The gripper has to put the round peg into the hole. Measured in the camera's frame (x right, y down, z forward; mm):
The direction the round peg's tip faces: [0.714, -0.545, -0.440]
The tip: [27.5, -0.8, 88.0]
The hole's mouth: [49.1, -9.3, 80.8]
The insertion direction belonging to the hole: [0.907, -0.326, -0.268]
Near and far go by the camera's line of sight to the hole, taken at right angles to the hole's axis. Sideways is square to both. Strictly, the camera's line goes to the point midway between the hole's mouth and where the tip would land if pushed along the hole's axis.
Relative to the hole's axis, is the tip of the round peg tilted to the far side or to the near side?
near side
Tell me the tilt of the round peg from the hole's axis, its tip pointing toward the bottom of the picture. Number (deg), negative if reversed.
-14.7
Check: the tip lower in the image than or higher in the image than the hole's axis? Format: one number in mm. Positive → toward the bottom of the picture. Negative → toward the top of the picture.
+1
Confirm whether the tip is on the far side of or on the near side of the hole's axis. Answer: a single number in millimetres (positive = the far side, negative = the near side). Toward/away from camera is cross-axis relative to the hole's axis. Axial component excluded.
+1
